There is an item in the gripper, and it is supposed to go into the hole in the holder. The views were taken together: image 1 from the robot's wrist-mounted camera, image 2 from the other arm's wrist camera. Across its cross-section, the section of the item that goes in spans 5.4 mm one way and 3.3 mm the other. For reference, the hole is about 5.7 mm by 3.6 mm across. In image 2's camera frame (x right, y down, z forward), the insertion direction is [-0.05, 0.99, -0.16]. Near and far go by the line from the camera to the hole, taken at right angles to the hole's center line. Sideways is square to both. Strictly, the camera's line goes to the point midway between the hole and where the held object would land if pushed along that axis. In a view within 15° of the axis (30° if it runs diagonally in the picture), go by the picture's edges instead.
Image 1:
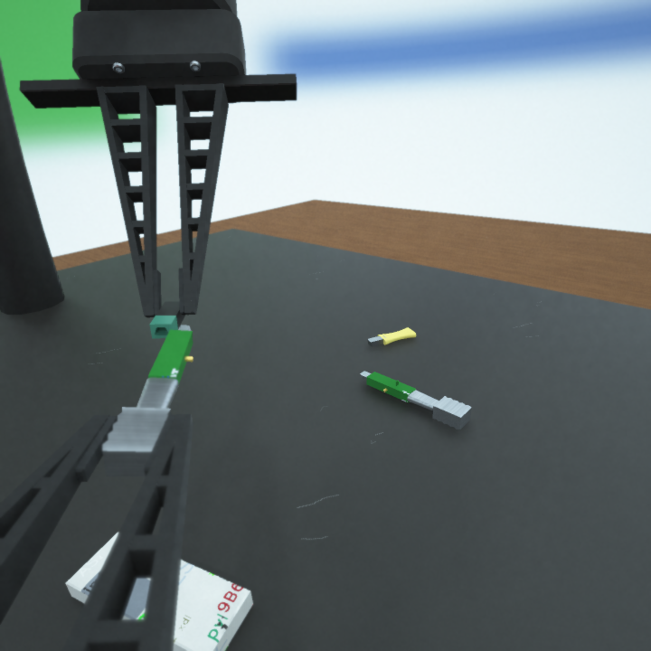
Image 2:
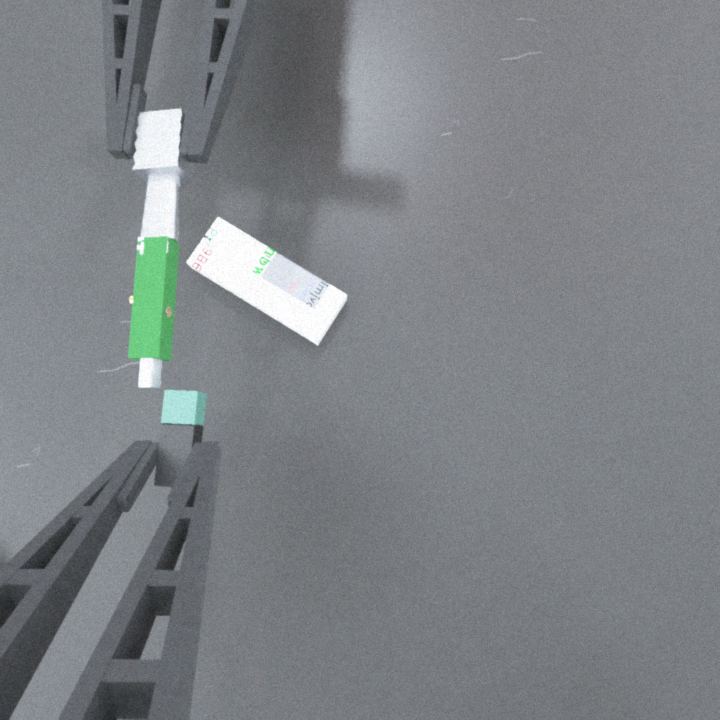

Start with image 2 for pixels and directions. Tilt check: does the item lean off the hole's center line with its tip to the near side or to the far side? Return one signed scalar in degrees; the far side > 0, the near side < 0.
-1

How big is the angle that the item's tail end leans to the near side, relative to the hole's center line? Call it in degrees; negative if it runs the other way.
-1

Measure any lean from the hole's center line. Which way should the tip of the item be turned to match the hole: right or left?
Left
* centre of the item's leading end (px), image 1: x=184, y=328
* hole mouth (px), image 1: x=161, y=331
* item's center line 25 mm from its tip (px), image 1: x=172, y=360
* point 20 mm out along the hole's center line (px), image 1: x=146, y=356
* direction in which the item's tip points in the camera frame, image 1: [-0.11, -0.44, 0.89]
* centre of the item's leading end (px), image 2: x=147, y=387
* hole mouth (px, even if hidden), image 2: x=186, y=391
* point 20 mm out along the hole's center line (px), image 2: x=194, y=317
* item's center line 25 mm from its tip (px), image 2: x=155, y=294
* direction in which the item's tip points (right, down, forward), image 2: [-0.01, 0.99, -0.16]
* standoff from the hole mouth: 0.5 mm
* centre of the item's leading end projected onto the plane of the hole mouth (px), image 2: x=147, y=389
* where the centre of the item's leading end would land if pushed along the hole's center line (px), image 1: x=185, y=328

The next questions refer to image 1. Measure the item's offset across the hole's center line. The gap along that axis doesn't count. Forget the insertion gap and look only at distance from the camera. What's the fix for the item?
Move it away from the camera.

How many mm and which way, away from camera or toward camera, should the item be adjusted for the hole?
6.3 mm away from the camera.
